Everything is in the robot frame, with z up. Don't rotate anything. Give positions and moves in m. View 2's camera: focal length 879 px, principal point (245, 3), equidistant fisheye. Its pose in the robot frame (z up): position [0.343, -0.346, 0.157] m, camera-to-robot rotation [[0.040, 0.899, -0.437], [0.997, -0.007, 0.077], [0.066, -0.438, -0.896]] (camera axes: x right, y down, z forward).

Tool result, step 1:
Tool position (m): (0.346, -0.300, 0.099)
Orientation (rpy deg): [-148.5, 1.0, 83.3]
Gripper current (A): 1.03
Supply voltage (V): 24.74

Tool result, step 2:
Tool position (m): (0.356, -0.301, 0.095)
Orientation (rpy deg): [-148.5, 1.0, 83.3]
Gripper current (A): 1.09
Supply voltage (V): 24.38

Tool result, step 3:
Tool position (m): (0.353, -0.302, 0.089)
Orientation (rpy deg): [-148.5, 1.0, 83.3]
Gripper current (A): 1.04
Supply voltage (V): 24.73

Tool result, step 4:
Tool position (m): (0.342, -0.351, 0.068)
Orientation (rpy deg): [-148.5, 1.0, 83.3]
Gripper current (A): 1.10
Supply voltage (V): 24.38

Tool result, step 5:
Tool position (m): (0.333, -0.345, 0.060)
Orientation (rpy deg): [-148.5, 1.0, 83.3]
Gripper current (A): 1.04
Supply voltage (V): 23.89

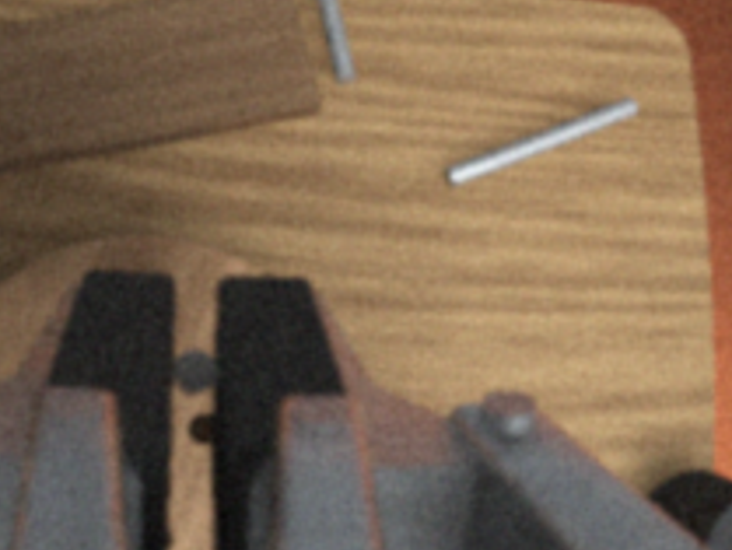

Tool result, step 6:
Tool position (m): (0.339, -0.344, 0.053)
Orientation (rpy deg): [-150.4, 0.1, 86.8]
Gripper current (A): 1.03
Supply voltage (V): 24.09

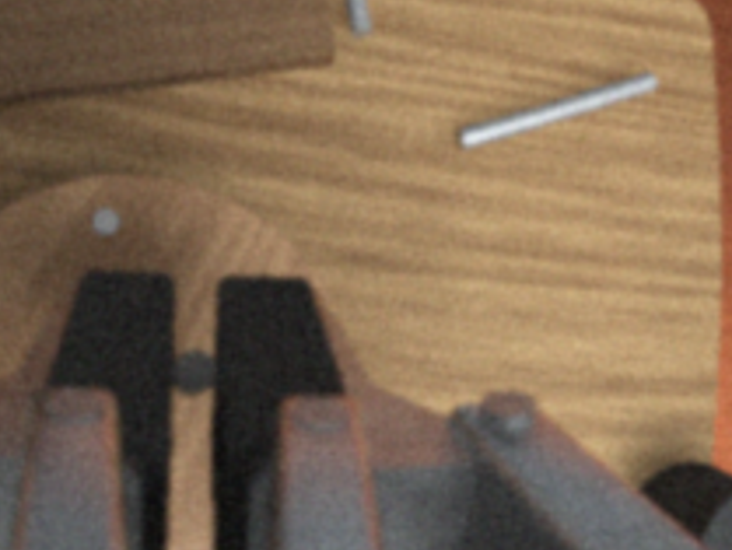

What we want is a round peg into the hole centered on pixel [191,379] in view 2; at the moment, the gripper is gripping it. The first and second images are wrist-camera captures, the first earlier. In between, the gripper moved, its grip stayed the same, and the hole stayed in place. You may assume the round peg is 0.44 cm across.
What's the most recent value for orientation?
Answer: [-150.4, 0.1, 86.8]
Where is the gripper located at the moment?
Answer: (0.339, -0.344, 0.053)
